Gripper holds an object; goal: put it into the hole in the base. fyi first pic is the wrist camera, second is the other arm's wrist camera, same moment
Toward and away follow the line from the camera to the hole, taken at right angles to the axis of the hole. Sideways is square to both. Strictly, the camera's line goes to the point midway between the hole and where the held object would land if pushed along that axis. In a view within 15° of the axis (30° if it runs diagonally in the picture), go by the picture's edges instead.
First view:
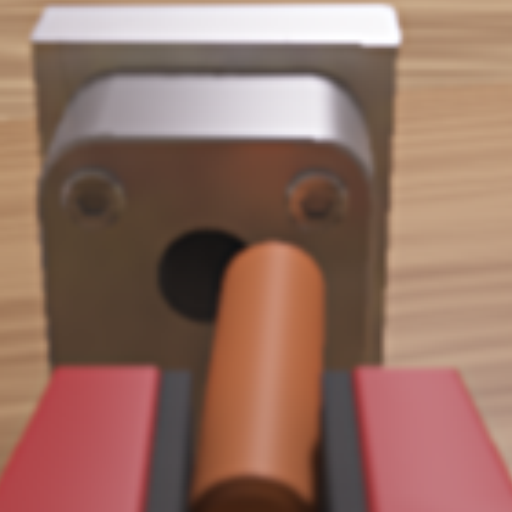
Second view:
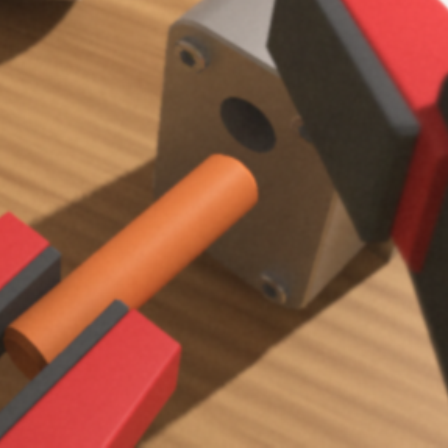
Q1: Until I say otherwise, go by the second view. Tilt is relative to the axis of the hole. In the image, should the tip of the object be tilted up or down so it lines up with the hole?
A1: up
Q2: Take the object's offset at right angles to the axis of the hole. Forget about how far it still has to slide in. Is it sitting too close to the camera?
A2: Yes
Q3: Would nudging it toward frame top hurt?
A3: No
